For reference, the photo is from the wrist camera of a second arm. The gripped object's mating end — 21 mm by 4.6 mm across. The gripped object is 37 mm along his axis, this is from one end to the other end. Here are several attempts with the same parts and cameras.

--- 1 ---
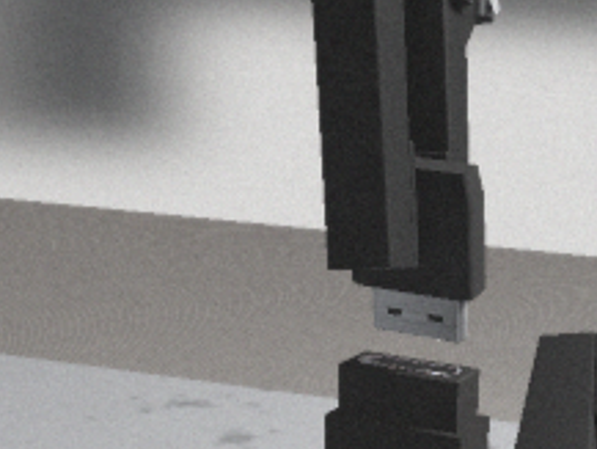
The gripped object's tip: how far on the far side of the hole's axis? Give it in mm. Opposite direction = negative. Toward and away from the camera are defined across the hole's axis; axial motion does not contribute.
-1.2

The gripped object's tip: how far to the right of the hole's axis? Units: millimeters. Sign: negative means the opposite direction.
+2.1

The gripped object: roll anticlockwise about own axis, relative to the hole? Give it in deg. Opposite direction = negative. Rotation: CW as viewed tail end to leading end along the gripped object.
0

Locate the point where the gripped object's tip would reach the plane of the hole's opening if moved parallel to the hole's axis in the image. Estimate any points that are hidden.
(419, 367)

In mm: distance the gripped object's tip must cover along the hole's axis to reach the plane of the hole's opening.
7.8 mm

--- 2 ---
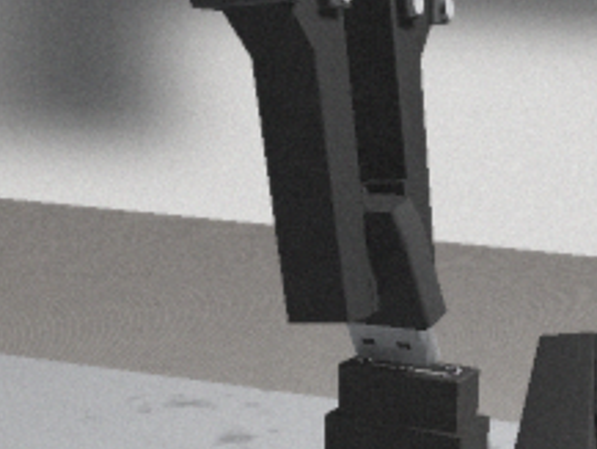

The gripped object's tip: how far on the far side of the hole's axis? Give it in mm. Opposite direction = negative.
+1.1

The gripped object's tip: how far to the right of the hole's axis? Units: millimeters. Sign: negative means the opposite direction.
-2.4

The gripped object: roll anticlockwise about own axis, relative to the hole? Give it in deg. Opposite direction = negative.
-9

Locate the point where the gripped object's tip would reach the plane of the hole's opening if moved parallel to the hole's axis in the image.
(398, 363)

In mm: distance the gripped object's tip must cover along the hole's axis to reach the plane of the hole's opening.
1.6 mm

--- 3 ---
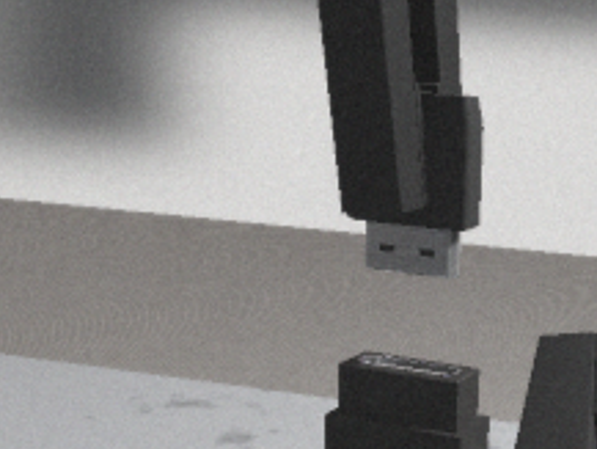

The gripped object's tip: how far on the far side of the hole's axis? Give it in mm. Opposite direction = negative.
0.0

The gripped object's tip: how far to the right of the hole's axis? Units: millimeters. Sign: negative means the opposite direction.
0.0

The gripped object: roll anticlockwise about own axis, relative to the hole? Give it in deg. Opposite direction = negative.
0

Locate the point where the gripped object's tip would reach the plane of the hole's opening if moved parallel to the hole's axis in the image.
(409, 365)

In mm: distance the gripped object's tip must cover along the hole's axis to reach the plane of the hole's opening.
20.4 mm

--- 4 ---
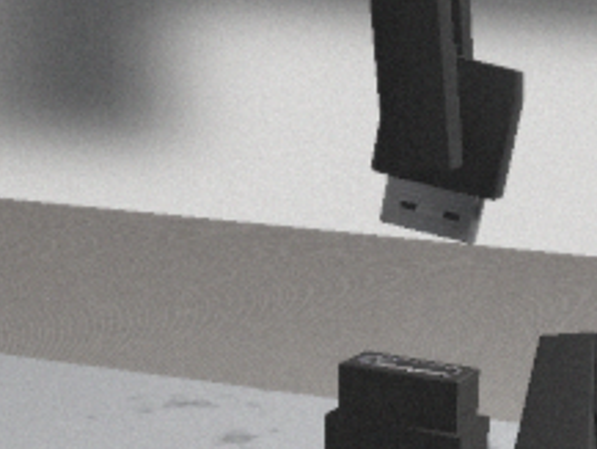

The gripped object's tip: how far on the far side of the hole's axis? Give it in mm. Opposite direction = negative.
+3.9

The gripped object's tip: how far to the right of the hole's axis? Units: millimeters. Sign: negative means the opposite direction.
+3.1

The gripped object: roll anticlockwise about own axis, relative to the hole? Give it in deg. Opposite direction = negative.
+14

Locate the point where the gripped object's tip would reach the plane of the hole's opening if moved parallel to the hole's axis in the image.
(424, 360)

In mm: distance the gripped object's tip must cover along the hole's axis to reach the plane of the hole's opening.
28.4 mm

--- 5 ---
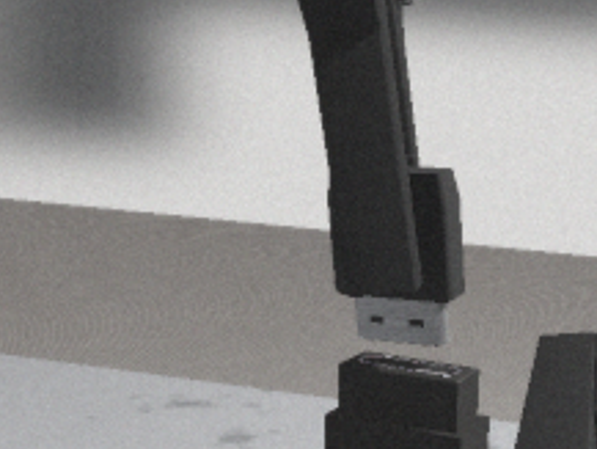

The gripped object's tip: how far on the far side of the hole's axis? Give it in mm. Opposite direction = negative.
+2.0

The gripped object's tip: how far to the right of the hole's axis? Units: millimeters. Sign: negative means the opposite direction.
-1.4

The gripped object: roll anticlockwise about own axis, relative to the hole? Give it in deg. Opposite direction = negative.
-1

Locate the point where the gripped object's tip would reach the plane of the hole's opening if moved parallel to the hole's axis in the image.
(402, 362)

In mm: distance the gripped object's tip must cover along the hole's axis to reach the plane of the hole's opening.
5.1 mm

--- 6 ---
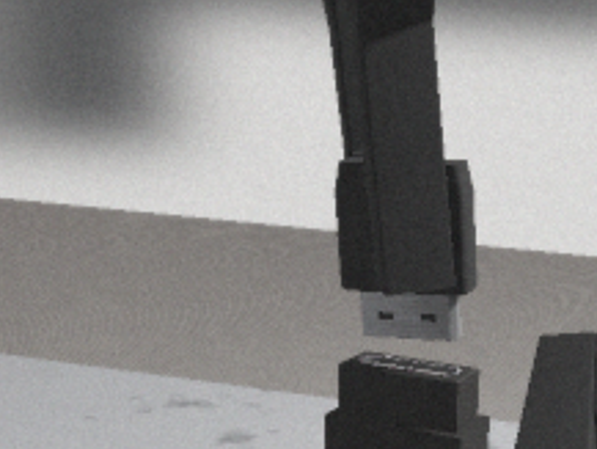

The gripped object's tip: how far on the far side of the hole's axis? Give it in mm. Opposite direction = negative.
-2.1

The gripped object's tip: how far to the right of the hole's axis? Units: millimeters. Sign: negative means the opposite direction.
+0.3

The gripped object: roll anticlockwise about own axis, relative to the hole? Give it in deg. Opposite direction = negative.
+8

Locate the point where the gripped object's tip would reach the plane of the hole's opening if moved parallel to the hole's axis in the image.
(410, 368)

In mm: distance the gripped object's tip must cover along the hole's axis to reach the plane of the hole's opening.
7.1 mm

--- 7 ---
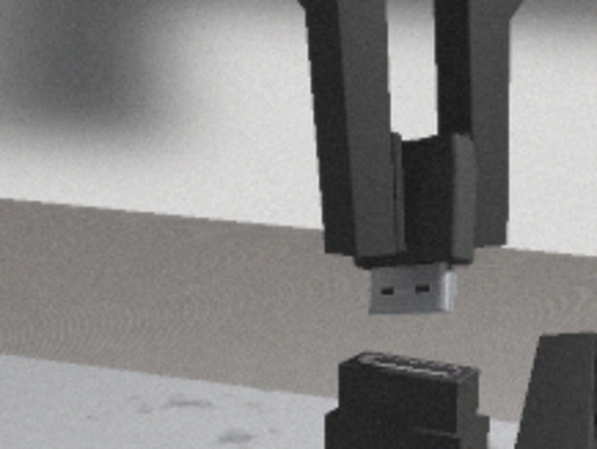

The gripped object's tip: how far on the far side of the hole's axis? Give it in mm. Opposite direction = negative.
0.0

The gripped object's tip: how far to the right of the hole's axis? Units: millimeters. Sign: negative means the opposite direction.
0.0

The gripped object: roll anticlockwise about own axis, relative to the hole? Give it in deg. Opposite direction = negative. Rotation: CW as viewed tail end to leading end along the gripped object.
-12

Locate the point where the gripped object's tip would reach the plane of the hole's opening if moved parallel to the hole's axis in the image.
(409, 365)

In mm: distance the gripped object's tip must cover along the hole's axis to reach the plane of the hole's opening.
11.2 mm

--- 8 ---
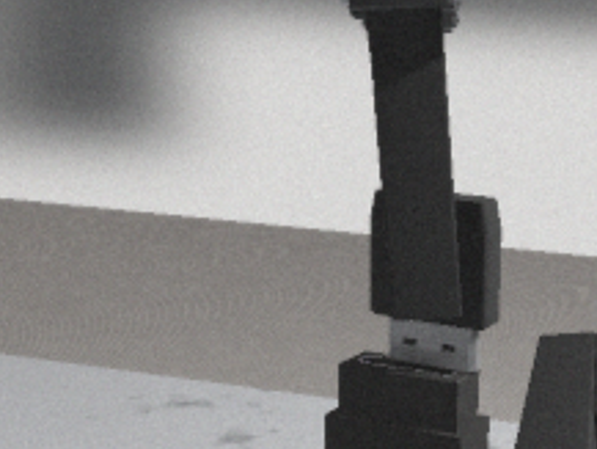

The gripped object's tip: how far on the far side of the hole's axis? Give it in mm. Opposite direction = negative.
+0.7

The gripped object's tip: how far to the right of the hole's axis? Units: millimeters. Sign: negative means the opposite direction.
+5.2

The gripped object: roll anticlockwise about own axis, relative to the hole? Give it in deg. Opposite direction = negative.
-2

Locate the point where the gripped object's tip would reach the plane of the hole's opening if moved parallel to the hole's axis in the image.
(433, 364)

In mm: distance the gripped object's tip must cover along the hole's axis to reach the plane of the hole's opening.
0.3 mm
